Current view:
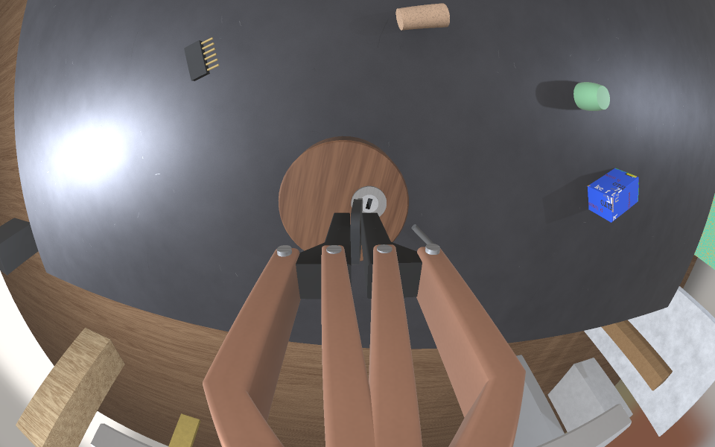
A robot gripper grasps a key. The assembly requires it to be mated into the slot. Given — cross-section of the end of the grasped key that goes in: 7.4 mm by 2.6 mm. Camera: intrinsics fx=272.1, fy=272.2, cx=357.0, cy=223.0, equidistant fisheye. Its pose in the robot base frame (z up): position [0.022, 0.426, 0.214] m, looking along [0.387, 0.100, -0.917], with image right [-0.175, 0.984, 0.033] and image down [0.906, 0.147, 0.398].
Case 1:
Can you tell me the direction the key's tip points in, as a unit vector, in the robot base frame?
[-0.02, 0.09, -1.00]
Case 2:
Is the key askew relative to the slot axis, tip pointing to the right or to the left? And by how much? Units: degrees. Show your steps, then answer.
Tip at (360, 202)
30 mm back along its center line: (357, 225)
If it were straight, that would be at (363, 224)
The difference has a component of 6.0 px to the left
At about 2.24 px/mm, that's 6.0 / 2.24 = 2.7 mm
Its rear end leans asin(2.7 / 30) = 5° that way, so its tip points to the right
Final answer: 5° right
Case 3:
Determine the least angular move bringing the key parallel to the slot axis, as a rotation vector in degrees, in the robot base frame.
[-5, -1, 0]
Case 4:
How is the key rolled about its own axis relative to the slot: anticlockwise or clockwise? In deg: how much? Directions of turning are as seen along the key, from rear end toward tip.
13° anticlockwise
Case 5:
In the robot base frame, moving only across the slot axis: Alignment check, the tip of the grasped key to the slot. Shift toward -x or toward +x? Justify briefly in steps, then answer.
Move to the right ≈ 5.0 mm, along [-0.35, 0.94, 0.00]
Move away from the viewer ≈ 15.6 mm, along [0.94, 0.35, 0.00]
x: 5.0 × -0.35 + 15.6 × 0.94 = 12.9 mm
Final answer: +x
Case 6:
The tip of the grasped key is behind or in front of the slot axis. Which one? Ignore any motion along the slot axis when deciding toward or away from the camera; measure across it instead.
in front
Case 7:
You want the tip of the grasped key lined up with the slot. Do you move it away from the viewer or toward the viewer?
away
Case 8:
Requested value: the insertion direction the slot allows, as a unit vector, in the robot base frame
[0.00, 0.00, -1.00]
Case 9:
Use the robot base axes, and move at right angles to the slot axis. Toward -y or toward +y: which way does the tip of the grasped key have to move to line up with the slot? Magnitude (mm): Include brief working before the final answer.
Move to the right ≈ 5.0 mm, along [-0.35, 0.94, 0.00]
Move away from the viewer ≈ 15.6 mm, along [0.94, 0.35, 0.00]
y: 5.0 × 0.94 + 15.6 × 0.35 = 10.2 mm
Final answer: 10.2 mm +y
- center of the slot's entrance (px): (369, 203)
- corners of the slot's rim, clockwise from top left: (368, 198), (372, 199), (369, 209), (365, 208)
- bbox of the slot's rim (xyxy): [365, 198, 372, 209]
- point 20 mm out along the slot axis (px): (371, 214)
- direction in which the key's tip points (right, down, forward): [0.06, -0.40, 0.91]
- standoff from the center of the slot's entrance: 39.4 mm
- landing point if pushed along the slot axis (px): (358, 183)
